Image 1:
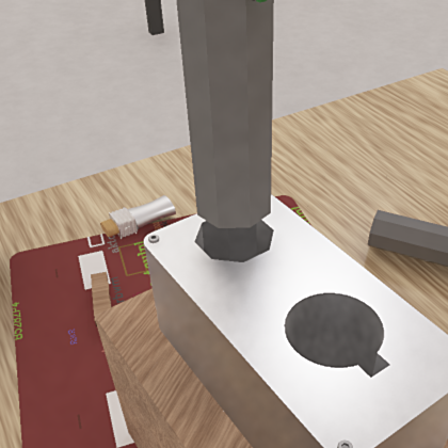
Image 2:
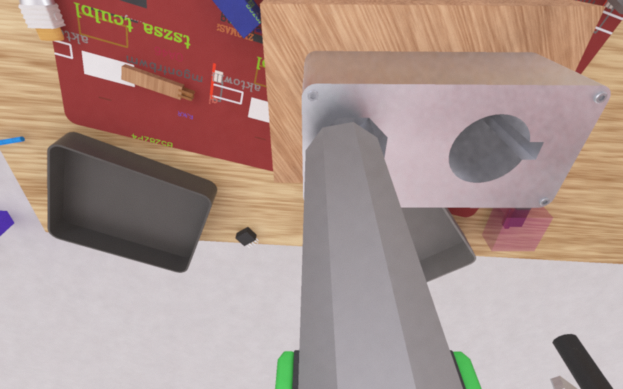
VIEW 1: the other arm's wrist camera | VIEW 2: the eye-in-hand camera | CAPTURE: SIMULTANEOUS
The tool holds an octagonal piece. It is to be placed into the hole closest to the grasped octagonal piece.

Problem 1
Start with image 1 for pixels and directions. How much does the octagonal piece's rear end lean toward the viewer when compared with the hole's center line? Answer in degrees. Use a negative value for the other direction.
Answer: 0
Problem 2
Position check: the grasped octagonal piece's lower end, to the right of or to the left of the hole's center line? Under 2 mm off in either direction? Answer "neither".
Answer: neither
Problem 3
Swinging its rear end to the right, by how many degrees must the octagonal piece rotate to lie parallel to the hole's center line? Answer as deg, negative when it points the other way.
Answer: 0
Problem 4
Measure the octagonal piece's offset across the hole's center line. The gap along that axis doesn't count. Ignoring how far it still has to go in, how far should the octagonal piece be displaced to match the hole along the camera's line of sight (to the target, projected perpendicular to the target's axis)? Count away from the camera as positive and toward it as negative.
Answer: -6.8 mm
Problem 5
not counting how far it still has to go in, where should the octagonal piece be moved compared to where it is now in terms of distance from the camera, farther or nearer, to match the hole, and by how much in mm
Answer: nearer, 6.8 mm
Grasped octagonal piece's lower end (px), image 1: x=234, y=205
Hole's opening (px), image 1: x=234, y=235
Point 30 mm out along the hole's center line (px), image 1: x=232, y=185
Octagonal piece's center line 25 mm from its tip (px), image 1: x=232, y=160
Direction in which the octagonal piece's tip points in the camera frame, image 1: [0.00, 0.73, 0.69]
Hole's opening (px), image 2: x=351, y=150
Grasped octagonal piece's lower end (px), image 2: x=343, y=156
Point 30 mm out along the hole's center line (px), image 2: x=357, y=182
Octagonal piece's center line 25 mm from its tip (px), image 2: x=347, y=186
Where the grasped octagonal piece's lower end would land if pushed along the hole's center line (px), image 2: x=341, y=143
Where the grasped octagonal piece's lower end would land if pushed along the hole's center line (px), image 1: x=234, y=227
